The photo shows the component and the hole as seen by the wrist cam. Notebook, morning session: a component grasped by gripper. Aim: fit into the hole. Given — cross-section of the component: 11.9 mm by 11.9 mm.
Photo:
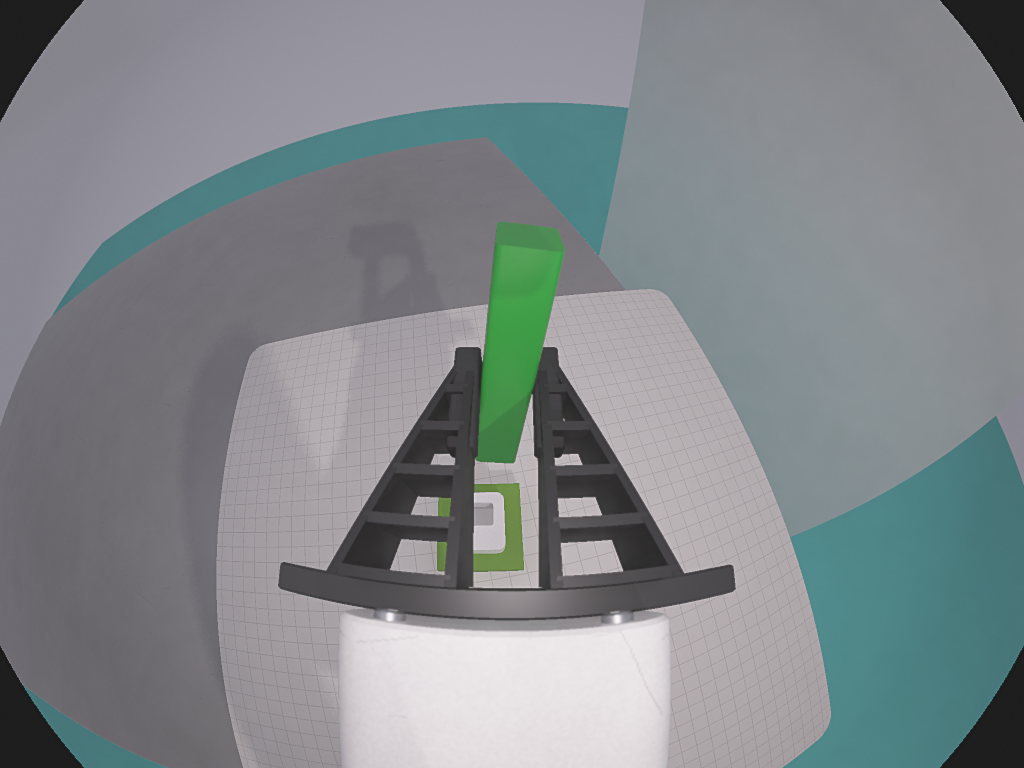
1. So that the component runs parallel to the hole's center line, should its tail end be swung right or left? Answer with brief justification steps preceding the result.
Lower end at (495, 446)
50 mm back along its center line: (518, 302)
If it were straight, that would be at (491, 330)
The difference has a component of 26.5 px right
At about 5.23 px/mm, that's 26.5 / 5.23 = 5.1 mm
Its tail end leans asin(5.1 / 50) = 6° that way, so its lower end points left
So: Left

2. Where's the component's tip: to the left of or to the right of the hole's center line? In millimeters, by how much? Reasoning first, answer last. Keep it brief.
Lower end at (495, 446), hole at (481, 513)
Gap along the axis ≈ 87.7 mm
Pushed straight in, it lands at (498, 514)
Its miss has a component of 17.4 px right
Scale that way ≈ 1.91 px/mm
Offset = 17.4 / 1.91 = 9.1 mm
So: Right, 9.1 mm

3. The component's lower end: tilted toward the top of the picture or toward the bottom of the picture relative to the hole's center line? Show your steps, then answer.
Lower end at (495, 446)
50 mm back along its center line: (518, 302)
If it were straight, that would be at (491, 330)
The difference has a component of 32.1 px toward the top of the picture
At about 3.66 px/mm, that's 32.1 / 3.66 = 8.8 mm
Its tail end leans asin(8.8 / 50) = 10° that way, so its lower end points toward the bottom of the picture
So: Down
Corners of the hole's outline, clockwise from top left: (469, 502), (493, 502), (493, 525), (469, 525)
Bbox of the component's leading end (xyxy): [474, 428, 515, 463]
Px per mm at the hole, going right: 1.9
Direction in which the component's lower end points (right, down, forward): [-0.12, 0.70, 0.71]
